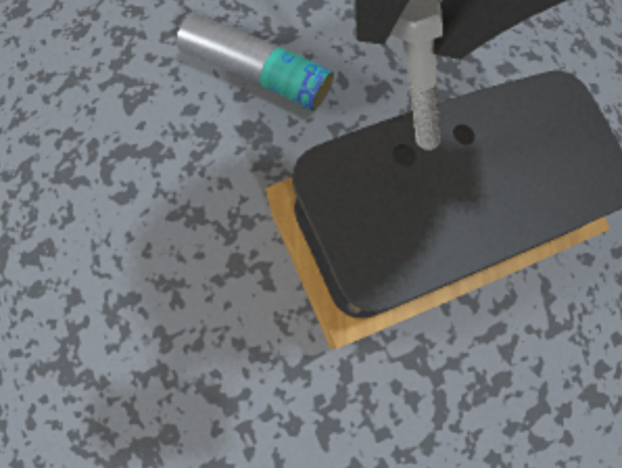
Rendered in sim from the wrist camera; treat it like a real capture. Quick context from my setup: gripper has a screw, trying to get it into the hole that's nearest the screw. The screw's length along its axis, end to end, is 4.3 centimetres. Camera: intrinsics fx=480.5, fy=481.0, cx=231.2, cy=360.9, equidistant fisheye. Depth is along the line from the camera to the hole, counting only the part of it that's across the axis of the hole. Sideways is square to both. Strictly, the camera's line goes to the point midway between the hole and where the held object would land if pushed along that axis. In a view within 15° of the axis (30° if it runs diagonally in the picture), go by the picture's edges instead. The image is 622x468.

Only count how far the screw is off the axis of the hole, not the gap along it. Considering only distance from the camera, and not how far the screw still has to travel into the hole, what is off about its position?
It is too far from the camera
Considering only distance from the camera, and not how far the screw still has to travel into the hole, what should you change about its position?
Move it closer to the camera
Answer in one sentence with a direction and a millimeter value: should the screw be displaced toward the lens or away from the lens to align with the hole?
It should be displaced 2 mm toward the lens.
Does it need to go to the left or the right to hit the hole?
left
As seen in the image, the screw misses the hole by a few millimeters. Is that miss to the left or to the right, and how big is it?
To the right, 3 mm
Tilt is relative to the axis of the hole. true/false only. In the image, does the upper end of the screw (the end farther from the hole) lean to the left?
true
